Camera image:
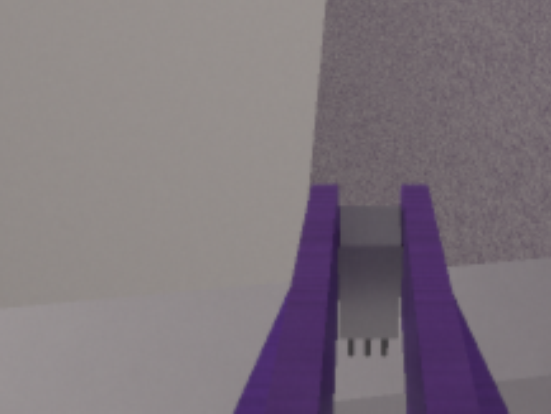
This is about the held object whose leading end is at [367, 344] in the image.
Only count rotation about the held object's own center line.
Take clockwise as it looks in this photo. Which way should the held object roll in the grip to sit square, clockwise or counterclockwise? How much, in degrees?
1 deg clockwise

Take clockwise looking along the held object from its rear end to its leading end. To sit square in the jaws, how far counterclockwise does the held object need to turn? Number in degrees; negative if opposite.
-1
